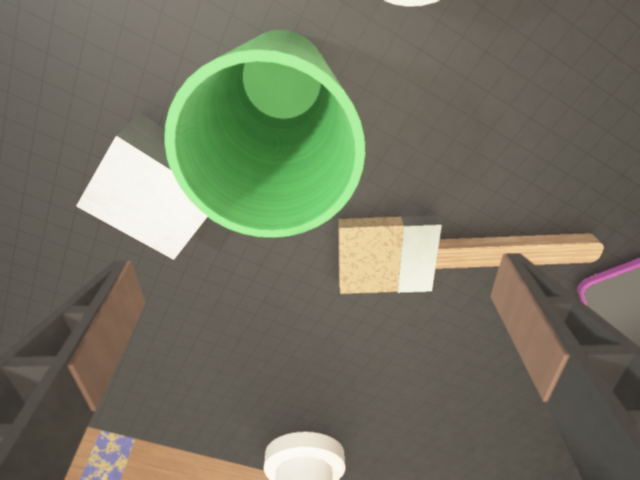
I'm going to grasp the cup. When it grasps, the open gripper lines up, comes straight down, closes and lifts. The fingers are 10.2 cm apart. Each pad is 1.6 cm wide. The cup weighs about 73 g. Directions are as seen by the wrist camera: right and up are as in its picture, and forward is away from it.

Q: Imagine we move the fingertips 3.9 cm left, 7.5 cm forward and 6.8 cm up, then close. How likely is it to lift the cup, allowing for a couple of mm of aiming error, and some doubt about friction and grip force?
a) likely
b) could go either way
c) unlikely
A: c

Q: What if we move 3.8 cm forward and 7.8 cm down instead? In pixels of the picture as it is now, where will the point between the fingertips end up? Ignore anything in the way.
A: (318, 476)

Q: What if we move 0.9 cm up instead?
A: (318, 248)

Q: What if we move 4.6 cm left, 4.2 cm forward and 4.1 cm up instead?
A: (197, 161)

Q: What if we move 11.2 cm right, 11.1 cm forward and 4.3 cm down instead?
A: (524, 340)

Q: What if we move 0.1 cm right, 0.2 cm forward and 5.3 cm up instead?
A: (320, 96)

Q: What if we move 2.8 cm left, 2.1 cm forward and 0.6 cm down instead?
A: (235, 289)

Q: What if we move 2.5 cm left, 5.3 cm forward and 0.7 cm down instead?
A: (257, 283)

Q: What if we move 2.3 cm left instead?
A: (238, 279)
